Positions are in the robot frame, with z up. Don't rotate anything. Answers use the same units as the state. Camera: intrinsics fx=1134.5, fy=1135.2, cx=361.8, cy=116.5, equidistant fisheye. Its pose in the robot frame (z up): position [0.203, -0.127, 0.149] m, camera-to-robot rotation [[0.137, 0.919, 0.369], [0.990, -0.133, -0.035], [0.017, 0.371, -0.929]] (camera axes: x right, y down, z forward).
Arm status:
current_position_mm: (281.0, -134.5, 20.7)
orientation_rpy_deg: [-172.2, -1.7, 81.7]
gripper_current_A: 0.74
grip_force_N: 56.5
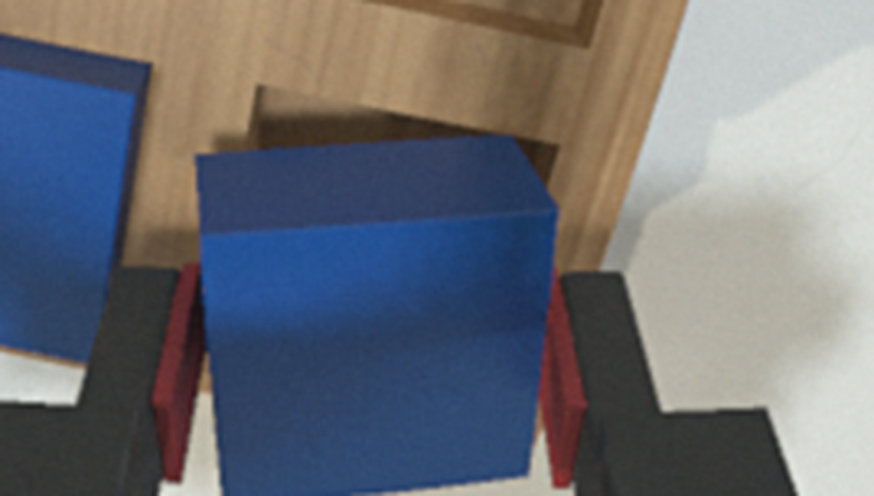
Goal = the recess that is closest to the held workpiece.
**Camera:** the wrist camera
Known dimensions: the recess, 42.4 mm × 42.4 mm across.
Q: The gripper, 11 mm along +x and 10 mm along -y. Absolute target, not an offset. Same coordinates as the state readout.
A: (292.0, -144.5, 20.7)
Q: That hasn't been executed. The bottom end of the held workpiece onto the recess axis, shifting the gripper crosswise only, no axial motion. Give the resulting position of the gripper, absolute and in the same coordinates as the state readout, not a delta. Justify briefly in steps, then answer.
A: Now at (281.0, -134.5, 20.7)
Move by (-1.2, 3.4, 0.0)
x: 281.0 - 1.2 = 279.8
y: -134.5 + 3.4 = -131.1
z: 20.7 + 0.0 = 20.7
So: (279.8, -131.1, 20.7)
